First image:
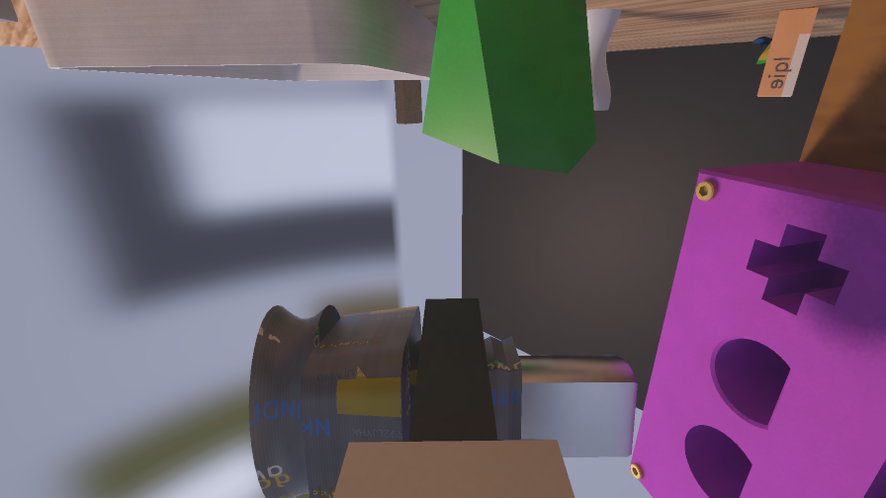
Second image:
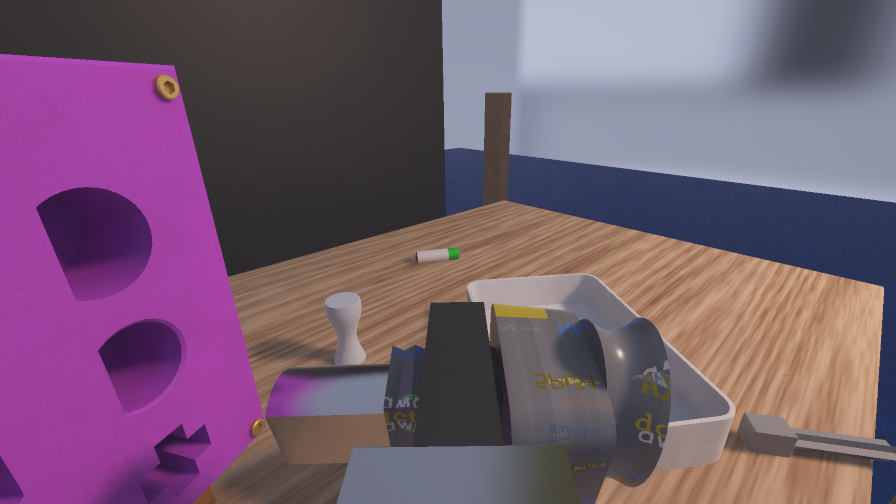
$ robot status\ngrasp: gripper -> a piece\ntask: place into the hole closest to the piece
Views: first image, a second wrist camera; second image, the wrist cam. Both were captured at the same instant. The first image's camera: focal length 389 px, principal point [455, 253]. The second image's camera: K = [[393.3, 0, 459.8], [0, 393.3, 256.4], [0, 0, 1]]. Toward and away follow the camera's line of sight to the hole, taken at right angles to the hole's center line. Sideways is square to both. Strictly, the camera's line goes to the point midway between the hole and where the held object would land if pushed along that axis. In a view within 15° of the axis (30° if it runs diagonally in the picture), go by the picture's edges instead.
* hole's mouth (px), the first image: [751, 381]
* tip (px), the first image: [623, 403]
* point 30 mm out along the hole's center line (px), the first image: [665, 404]
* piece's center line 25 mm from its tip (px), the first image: [521, 404]
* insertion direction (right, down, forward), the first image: [0.96, -0.12, 0.27]
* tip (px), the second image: [285, 416]
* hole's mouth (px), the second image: [142, 366]
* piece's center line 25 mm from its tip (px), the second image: [388, 413]
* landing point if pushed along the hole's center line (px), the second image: [145, 383]
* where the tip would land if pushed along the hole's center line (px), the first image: [758, 368]

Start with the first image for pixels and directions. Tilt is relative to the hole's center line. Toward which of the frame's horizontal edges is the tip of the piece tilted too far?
Toward the bottom edge

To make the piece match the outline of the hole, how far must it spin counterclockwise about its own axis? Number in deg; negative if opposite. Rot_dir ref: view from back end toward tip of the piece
-12

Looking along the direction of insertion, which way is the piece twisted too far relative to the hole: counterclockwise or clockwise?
counterclockwise

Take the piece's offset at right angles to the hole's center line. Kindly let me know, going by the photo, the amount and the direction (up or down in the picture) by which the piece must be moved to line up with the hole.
Down, 2.7 mm

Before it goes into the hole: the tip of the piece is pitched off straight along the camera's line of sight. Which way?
Toward the lens

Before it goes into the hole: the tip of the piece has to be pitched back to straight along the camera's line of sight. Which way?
Away from the lens

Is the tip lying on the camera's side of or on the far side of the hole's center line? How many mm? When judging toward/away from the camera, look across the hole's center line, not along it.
4.3 mm to the camera's side

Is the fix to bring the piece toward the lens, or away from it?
Away from the lens, 4.3 mm.

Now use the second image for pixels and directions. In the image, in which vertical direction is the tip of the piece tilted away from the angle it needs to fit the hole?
Down

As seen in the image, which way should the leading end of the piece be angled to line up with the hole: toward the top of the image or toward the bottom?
top
